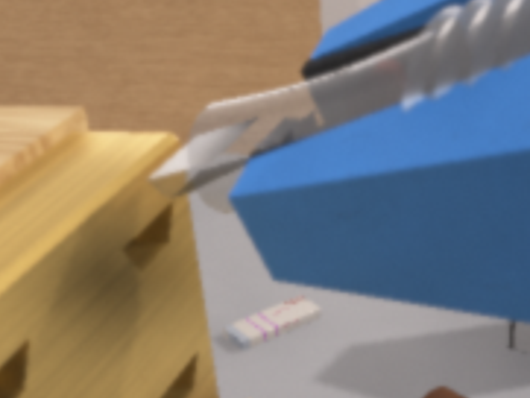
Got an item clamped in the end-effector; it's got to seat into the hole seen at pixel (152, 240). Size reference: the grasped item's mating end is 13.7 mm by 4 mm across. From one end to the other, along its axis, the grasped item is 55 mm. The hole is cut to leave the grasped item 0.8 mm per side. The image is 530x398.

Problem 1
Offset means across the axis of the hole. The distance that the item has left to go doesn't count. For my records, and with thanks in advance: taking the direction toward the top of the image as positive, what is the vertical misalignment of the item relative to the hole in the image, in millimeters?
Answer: +10 mm
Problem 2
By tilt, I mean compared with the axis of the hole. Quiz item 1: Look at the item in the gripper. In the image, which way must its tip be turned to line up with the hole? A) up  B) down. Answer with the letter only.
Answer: A
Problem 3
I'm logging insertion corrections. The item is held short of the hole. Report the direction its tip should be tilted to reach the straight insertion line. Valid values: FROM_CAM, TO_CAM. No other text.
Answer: TO_CAM
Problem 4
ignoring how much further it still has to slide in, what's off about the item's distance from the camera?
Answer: it's too close
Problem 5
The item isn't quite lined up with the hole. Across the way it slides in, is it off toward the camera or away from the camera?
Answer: toward
